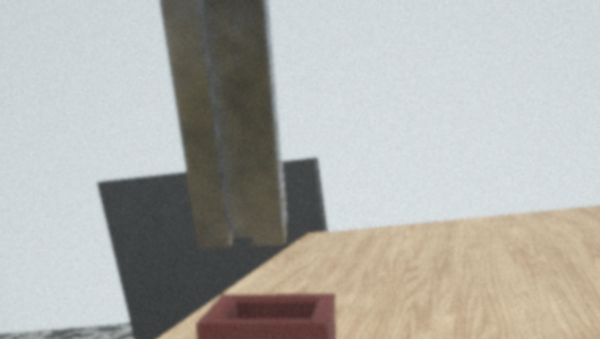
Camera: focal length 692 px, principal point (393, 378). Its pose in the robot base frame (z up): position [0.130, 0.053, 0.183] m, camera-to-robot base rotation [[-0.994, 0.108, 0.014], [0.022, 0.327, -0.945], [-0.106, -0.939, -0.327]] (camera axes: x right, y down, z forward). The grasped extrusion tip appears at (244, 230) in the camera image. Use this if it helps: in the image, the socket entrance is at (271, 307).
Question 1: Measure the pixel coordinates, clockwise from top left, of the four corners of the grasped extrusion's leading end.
(207, 217), (286, 214), (285, 244), (197, 248)
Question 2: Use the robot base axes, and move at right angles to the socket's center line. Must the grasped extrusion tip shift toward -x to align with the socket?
Yes
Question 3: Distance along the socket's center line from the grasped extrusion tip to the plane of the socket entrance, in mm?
9.2 mm
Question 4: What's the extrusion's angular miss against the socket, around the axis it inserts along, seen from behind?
5.4 degrees counterclockwise
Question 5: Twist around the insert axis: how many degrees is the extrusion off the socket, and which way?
5.4°, counterclockwise
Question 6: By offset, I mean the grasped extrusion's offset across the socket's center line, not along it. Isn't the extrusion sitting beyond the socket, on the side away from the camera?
Yes
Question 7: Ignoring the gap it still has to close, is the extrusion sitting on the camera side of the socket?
No
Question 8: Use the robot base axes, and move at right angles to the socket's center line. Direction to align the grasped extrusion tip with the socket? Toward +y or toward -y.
+y
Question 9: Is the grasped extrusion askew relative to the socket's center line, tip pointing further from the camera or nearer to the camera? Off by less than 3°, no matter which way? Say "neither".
Further
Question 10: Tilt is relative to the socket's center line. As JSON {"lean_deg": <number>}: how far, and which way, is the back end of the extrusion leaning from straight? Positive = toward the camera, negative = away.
{"lean_deg": 13.3}
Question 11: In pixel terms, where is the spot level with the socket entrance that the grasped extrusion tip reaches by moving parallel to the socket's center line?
(249, 303)
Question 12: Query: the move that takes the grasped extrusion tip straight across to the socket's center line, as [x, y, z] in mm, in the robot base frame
[-2.9, 1.8, -0.3]
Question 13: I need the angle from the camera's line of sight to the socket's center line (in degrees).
76.2°
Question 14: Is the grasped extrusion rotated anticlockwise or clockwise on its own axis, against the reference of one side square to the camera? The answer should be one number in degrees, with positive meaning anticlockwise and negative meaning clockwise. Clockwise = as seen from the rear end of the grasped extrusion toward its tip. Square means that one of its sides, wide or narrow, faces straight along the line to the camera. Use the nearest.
-6.0
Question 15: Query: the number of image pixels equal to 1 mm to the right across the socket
8.2
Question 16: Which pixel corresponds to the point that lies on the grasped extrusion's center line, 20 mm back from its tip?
(223, 51)
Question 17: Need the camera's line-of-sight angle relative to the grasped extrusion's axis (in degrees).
69.2°
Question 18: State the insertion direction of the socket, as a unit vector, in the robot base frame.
[0.11, -0.01, -0.99]
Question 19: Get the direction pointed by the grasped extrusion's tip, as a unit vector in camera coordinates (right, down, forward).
[-0.01, 0.84, 0.55]
